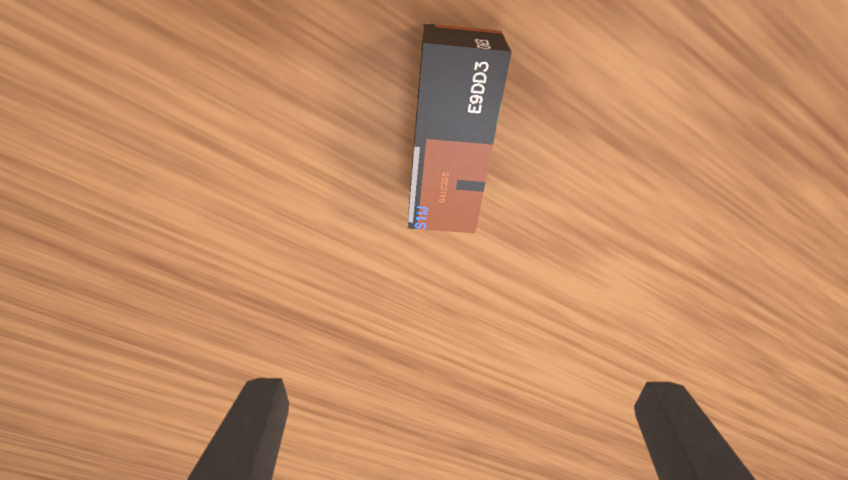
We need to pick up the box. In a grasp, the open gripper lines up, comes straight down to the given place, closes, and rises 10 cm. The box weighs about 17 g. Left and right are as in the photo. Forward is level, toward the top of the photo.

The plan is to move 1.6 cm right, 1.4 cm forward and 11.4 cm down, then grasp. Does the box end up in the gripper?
Yes.
